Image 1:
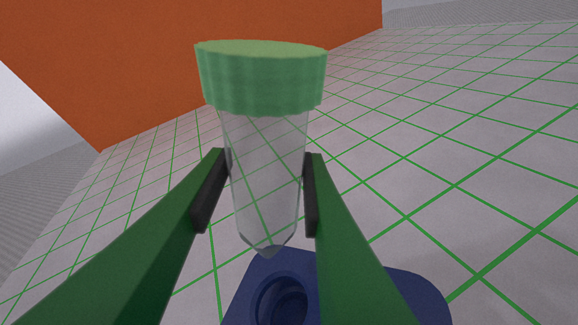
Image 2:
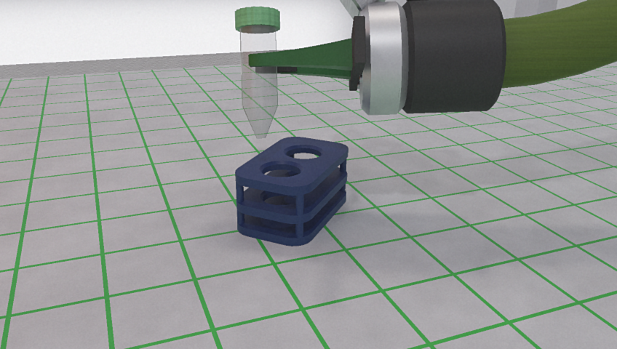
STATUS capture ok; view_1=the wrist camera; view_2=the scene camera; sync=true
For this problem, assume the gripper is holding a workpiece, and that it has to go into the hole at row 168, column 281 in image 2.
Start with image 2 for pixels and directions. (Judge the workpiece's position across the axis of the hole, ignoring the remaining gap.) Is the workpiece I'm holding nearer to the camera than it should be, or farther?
It's farther than it should be.
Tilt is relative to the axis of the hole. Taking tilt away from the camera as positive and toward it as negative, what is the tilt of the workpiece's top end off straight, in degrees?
+20°
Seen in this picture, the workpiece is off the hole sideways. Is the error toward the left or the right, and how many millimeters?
Toward the left, 13.0 mm
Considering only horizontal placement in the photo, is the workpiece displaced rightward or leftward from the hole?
It's displaced leftward.
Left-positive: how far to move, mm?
-13.0 mm
